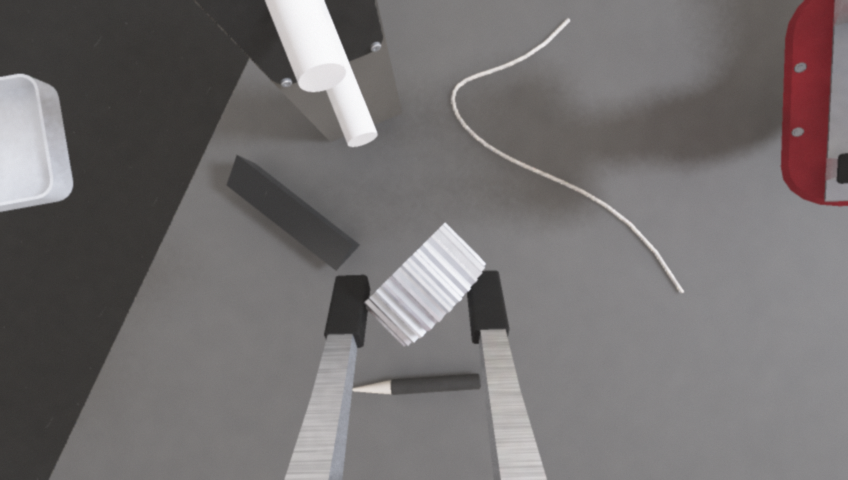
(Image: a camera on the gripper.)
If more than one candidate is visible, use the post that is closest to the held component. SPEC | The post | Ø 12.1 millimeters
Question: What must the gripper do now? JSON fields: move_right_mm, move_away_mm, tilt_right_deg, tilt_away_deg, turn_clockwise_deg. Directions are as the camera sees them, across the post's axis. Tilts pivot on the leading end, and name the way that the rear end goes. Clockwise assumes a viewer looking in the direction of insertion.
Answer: {"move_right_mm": 2.7, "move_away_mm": 13.0, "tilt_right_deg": -23, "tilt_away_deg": 0, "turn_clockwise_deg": 0}

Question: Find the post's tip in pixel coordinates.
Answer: (362, 139)

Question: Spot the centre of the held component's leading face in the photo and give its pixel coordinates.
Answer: (404, 263)

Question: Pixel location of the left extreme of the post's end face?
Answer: (348, 145)

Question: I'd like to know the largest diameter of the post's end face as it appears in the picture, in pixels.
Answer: 31 px

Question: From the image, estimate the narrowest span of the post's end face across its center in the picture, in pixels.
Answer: 10 px

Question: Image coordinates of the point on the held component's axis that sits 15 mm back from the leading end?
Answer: (434, 293)

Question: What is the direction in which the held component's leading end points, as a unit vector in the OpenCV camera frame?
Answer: [-0.70, -0.71, -0.01]

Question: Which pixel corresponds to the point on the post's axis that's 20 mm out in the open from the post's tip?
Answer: (381, 187)

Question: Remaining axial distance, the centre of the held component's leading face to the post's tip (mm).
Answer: 50.0 mm

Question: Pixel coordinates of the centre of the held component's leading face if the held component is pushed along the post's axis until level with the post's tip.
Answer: (351, 130)

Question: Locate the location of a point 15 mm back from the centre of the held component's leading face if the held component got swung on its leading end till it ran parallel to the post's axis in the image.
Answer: (420, 303)
